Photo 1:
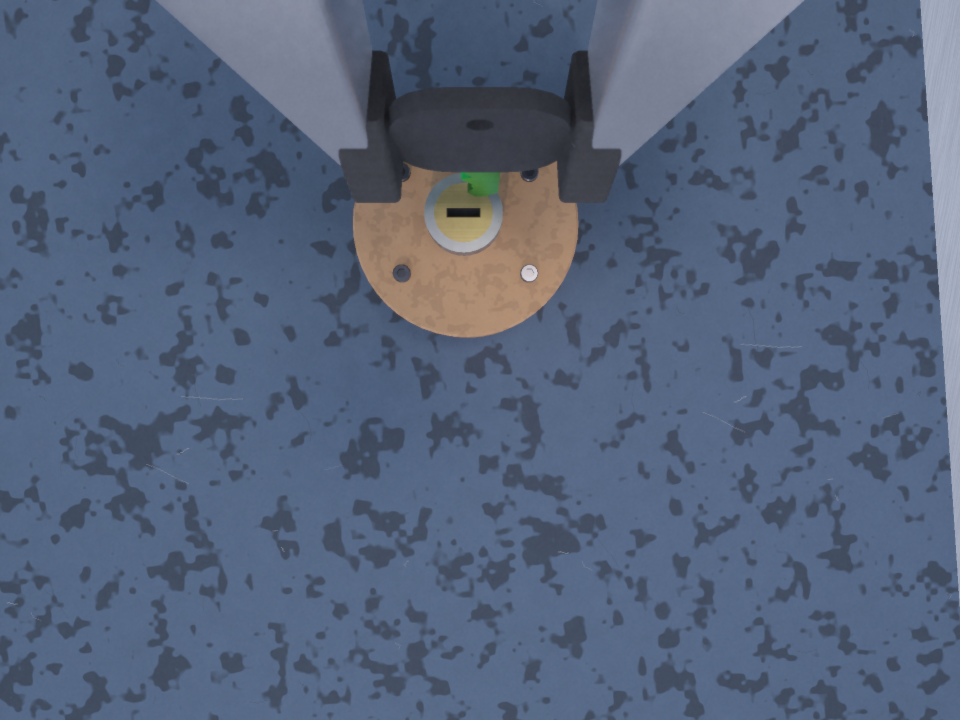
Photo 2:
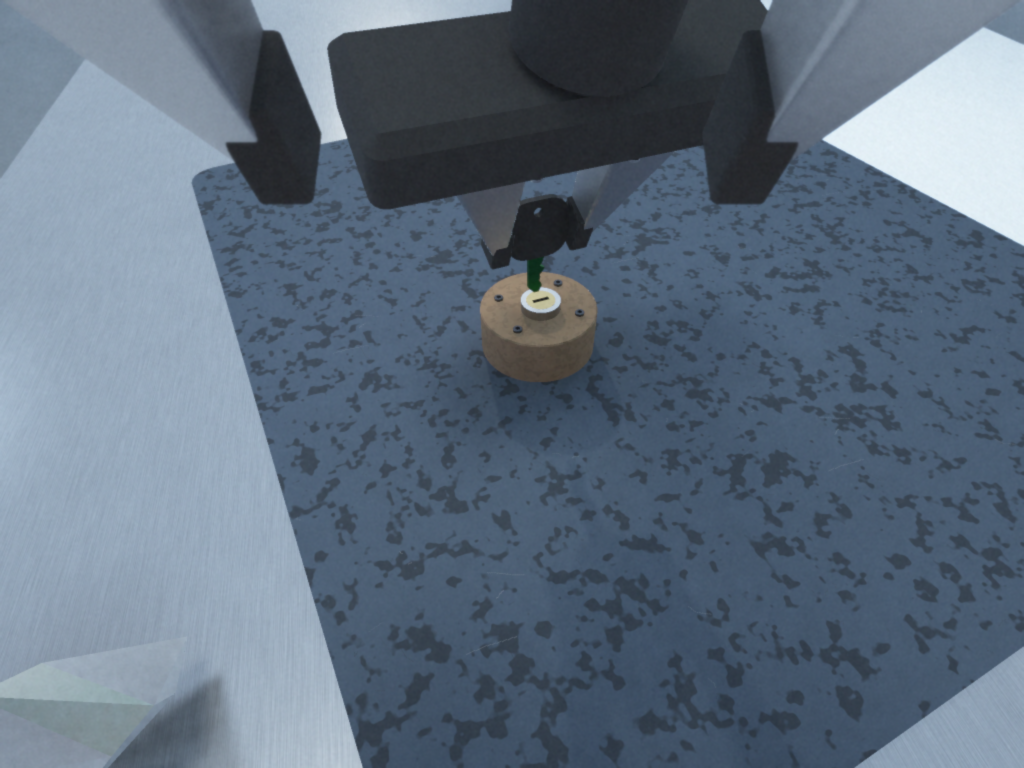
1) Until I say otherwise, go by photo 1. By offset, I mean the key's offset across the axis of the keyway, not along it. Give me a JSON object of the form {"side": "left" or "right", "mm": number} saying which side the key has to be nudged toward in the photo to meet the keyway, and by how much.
{"side": "left", "mm": 4}
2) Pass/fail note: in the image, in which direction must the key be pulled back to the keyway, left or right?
Left
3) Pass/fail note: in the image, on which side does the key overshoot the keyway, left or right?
Right
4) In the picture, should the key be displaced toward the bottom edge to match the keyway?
Yes
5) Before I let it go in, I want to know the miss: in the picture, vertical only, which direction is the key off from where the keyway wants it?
Up
